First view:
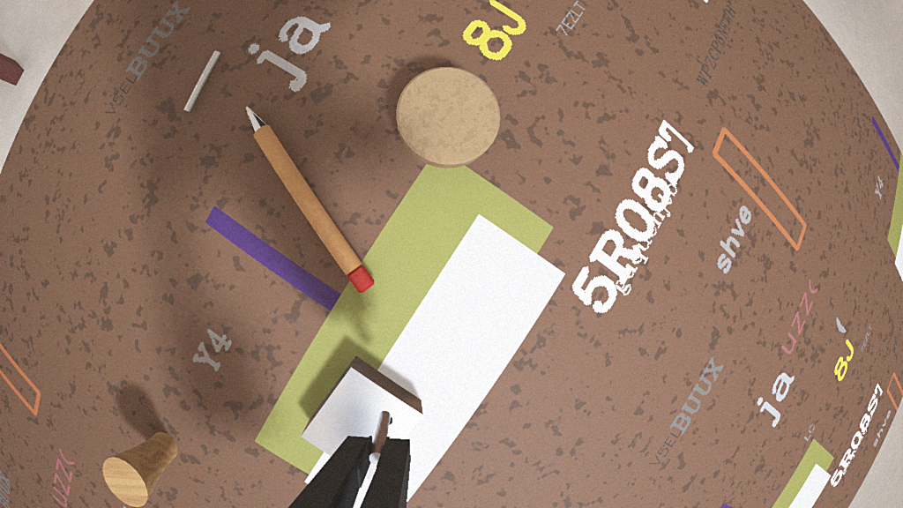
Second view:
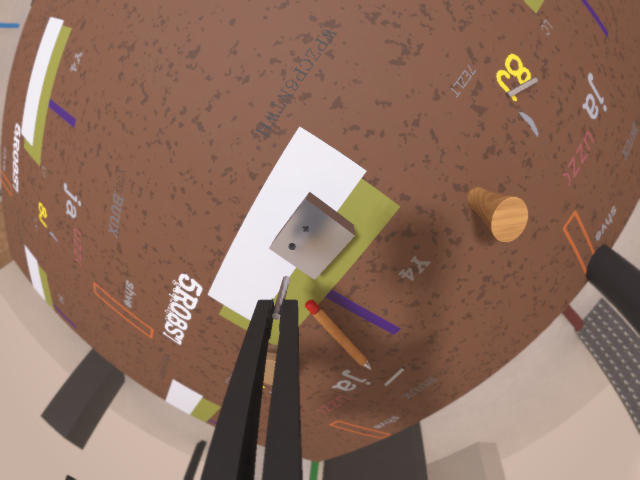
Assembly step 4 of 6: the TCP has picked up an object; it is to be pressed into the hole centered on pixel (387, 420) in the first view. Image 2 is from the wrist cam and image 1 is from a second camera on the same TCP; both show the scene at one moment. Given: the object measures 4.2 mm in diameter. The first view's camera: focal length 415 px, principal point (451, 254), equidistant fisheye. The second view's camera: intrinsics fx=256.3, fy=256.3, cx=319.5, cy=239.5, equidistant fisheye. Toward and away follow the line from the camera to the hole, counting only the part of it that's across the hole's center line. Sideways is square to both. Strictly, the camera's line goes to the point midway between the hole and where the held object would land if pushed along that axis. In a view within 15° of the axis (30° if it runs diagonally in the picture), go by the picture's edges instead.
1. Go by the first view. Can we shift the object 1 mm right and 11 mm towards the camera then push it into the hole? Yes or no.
No. That move goes the wrong way. Swing the object's back end 3° right, pivoting on its tip. Move the object 1 mm right and 11 mm away from the camera. Then slide it straight in.
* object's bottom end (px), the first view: (384, 415)
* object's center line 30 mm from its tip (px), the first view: (377, 455)
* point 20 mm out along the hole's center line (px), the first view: (385, 442)
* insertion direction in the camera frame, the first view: [-0.12, -0.03, 0.99]
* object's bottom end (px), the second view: (286, 278)
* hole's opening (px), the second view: (292, 246)
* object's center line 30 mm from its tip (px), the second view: (277, 313)
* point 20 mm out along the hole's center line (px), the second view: (285, 262)
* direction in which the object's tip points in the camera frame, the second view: [0.04, -0.42, 0.91]
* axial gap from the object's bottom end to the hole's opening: 20 mm
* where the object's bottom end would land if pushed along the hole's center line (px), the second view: (292, 261)
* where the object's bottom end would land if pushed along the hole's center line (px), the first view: (386, 396)
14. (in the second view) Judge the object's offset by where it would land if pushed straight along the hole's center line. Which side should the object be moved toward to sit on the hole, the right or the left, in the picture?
left
